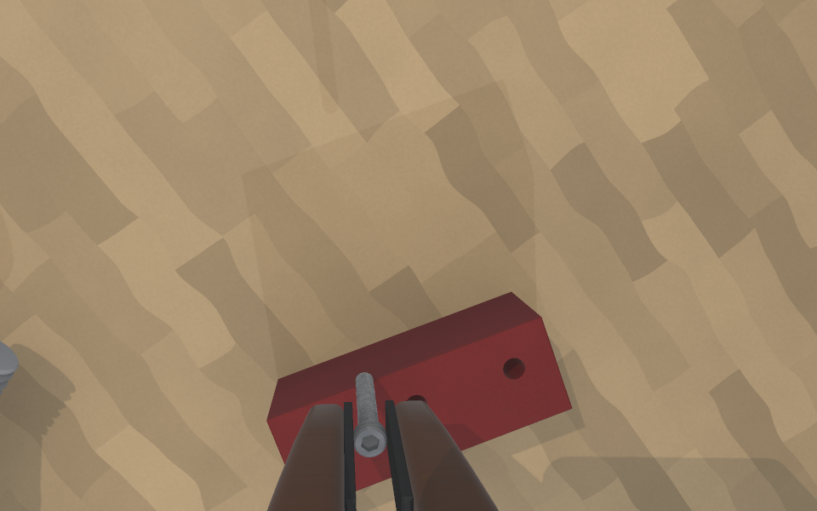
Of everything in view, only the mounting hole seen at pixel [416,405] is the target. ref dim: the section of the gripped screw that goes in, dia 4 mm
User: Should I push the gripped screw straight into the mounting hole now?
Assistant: No. Tilt the gripped screw's back end 6° closer to the camera, pivoting on its leading end. Shift the gripped screw 10.3 mm right and 9.5 mm farther from the camera. Then push it straight in.

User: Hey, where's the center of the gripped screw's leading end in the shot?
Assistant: [364, 380]

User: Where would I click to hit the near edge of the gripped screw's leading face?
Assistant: [362, 372]

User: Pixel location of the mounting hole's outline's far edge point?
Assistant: [418, 416]

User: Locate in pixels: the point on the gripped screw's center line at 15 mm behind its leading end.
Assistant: [367, 411]

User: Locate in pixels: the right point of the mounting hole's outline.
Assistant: [427, 403]

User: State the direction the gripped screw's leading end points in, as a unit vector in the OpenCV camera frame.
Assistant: [-0.10, -0.24, 0.96]

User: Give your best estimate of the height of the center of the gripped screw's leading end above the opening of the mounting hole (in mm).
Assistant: 3.2

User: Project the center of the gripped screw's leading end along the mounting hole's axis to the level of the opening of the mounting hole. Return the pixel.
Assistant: [363, 375]
